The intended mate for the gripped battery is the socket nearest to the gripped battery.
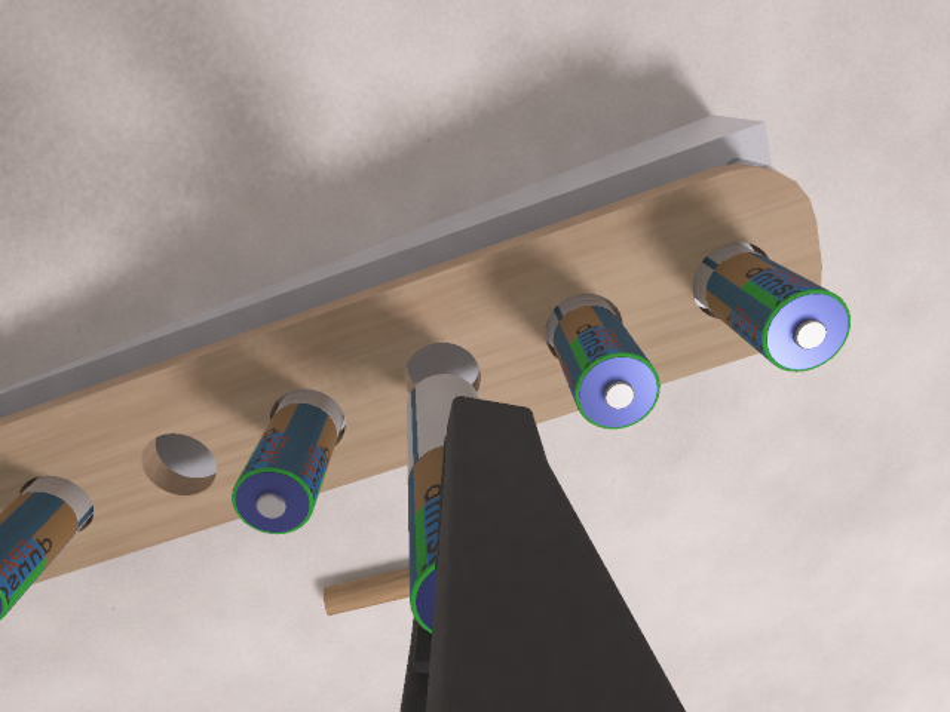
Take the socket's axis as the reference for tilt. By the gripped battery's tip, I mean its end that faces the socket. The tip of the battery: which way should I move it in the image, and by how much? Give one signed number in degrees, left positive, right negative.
-4°

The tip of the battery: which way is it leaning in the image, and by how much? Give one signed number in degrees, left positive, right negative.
4°

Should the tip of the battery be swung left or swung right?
It should be swung right.
